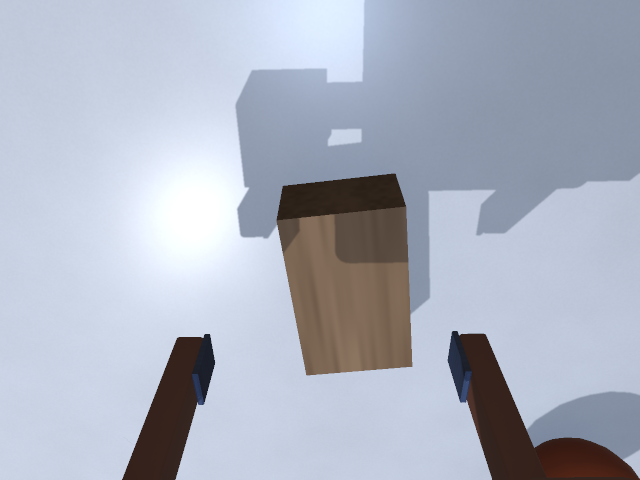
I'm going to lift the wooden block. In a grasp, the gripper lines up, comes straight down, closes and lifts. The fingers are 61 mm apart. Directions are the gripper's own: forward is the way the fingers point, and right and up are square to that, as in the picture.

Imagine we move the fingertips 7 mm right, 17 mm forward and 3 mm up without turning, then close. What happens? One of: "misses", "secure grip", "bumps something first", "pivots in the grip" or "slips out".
secure grip

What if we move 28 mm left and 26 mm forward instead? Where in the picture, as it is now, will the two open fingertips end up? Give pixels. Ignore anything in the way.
(140, 288) and (338, 286)

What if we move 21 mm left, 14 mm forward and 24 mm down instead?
(166, 375) and (362, 373)

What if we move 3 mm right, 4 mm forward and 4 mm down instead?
(229, 349) and (456, 346)
